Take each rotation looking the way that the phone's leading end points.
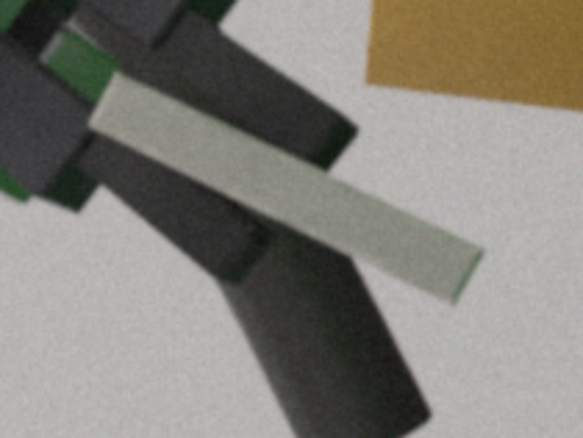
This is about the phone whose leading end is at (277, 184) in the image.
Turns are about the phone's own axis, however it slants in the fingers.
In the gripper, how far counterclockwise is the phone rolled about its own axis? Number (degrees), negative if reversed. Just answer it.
-10
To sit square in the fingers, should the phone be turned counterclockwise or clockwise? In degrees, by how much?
counterclockwise, 10°
